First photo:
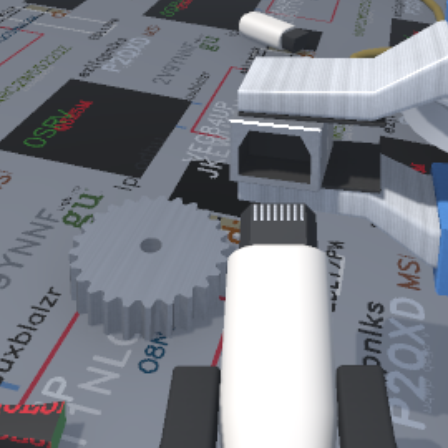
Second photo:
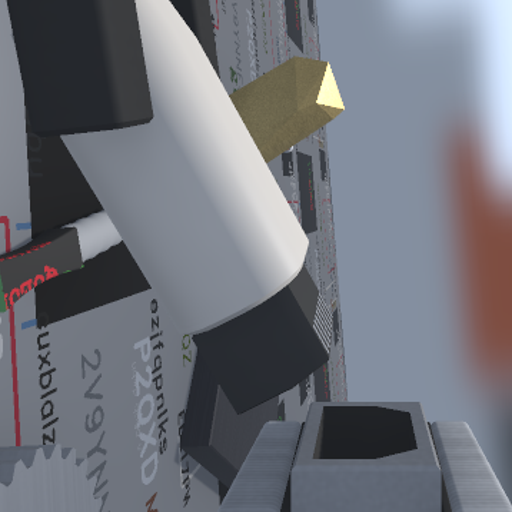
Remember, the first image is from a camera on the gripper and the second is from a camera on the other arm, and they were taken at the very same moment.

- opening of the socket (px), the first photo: (274, 156)
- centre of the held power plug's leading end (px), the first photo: (278, 215)
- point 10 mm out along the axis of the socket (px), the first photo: (263, 180)
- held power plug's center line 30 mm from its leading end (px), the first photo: (278, 372)
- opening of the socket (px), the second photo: (366, 429)
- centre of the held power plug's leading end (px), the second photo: (292, 358)
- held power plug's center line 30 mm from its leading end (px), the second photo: (158, 127)
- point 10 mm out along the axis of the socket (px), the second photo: (366, 343)
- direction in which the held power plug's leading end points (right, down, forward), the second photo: [0.46, 0.88, 0.14]
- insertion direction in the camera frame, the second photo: [0.00, 1.00, -0.06]
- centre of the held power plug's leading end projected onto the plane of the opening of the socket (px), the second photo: (291, 439)
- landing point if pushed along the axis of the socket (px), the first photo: (287, 192)
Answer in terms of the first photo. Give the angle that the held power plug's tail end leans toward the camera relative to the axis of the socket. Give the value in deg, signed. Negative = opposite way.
-23
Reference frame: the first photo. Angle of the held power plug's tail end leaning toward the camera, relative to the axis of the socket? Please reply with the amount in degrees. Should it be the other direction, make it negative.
-23
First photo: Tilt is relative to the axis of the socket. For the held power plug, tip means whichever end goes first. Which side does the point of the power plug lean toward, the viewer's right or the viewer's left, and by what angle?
The viewer's left, 19°
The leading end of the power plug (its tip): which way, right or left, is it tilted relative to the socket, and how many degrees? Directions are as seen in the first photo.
Left, 19°
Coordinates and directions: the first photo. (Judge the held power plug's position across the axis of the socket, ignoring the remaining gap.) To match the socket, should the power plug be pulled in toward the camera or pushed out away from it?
Pulled in
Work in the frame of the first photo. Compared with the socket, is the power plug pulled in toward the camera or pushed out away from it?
Pushed out
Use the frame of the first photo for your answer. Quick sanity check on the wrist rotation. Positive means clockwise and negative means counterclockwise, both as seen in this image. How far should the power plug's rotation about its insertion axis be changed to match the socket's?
-2°
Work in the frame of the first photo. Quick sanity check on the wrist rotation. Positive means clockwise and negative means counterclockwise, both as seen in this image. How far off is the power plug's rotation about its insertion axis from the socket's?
2°
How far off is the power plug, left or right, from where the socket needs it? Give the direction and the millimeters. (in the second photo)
8.7 mm left
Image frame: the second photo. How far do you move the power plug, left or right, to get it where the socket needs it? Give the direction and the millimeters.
8.7 mm right
